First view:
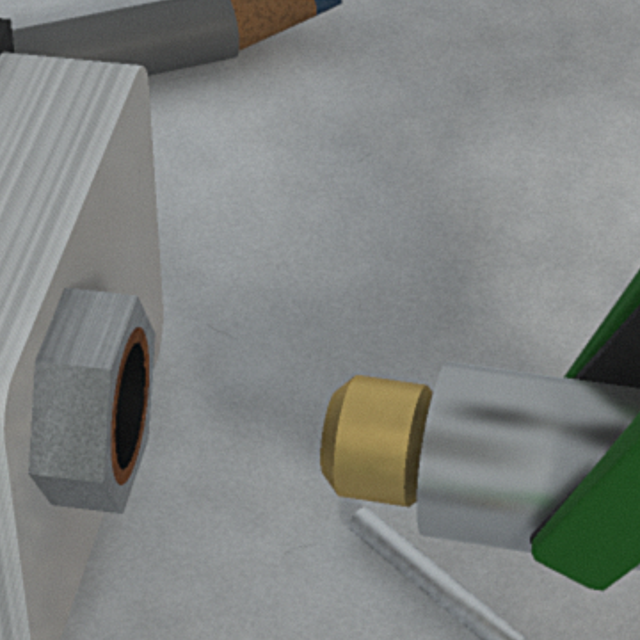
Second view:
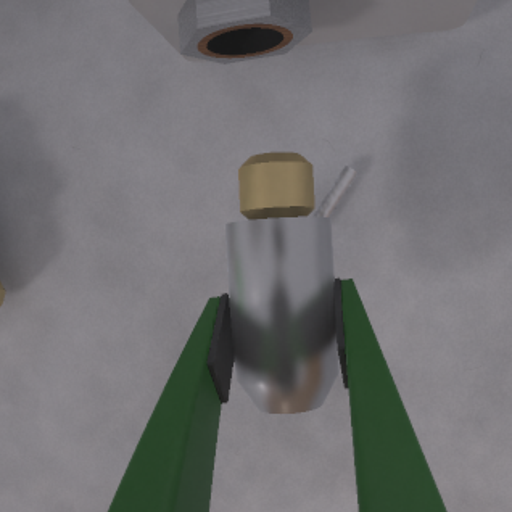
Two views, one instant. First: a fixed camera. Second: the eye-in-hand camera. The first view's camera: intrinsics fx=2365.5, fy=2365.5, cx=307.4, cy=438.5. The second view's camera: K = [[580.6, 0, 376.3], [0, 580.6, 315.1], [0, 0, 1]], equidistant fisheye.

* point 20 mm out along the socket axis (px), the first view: (282, 423)
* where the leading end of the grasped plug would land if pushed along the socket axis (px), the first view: (138, 410)
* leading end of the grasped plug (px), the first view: (330, 433)
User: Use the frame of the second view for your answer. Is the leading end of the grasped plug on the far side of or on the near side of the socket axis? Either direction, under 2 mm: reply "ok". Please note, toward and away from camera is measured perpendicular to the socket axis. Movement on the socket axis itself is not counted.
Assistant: far side
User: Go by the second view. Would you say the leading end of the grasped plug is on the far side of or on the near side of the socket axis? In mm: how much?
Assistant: far side, 3.3 mm
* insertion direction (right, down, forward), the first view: [-0.98, -0.12, 0.14]
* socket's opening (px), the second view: (245, 42)
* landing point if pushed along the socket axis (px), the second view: (263, 44)
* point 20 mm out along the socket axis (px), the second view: (254, 130)
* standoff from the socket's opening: 25.8 mm
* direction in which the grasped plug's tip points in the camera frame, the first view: [-0.97, -0.15, 0.21]
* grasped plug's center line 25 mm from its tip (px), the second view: (280, 272)
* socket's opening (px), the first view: (130, 406)
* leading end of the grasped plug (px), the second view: (275, 156)
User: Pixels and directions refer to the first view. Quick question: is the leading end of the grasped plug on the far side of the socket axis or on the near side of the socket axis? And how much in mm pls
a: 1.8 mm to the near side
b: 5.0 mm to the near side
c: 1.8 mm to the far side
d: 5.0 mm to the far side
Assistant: d
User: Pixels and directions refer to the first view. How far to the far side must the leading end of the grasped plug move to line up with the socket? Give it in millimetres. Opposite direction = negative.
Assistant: -5.0
